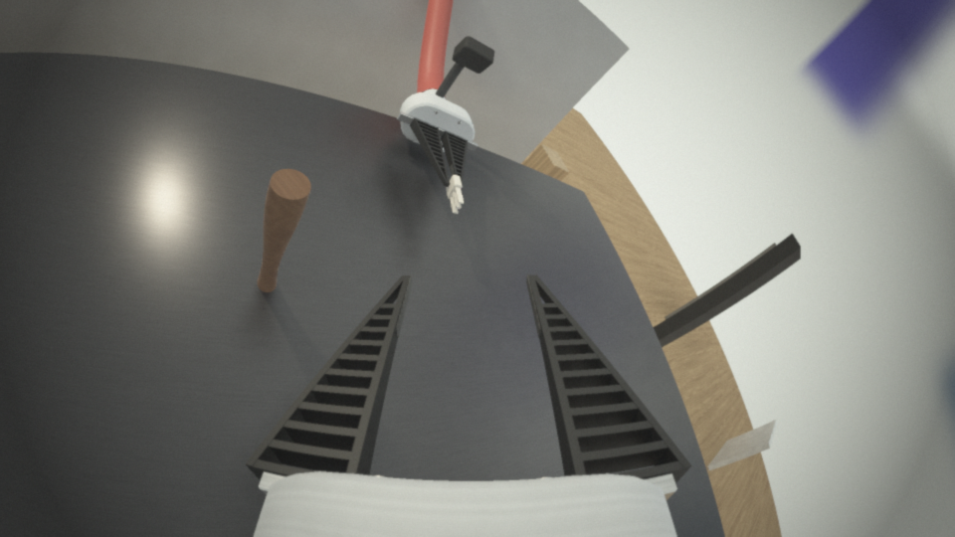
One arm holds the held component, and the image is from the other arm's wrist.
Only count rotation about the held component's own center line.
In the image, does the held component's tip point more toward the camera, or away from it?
toward
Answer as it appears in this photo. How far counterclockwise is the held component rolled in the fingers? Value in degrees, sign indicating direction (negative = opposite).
7.9
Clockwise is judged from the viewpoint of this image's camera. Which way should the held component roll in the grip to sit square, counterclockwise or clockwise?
clockwise
